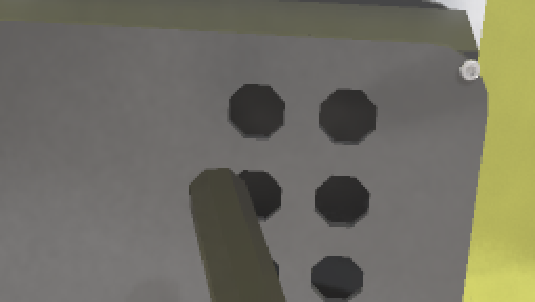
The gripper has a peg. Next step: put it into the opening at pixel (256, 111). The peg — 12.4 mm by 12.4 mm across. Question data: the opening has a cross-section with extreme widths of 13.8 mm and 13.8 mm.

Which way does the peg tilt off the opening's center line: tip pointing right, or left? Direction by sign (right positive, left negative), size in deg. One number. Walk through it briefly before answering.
Tip at (217, 193)
30 mm back along its center line: (234, 255)
If it were straight, that would be at (197, 252)
The difference has a component of 36.8 px right
At about 5.08 px/mm, that's 36.8 / 5.08 = 7.2 mm
Its back end leans asin(7.2 / 30) = 14° that way, so its tip points left
=> -14

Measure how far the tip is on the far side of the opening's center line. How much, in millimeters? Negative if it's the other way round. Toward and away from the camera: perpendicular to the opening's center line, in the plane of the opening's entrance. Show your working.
Tip at (217, 193), opening at (256, 111)
Gap along the axis ≈ 30.2 mm
Pushed straight in, it lands at (233, 145)
Its miss has a component of 39.1 px away from the camera
Scale that way ≈ 3.86 px/mm
Offset = 39.1 / 3.86 = 10.1 mm
=> 10.1

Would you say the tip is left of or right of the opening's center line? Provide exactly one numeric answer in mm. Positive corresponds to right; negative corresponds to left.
-2.9

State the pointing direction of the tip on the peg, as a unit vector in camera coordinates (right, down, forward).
[-0.17, -0.50, 0.85]

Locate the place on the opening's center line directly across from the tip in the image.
(242, 156)
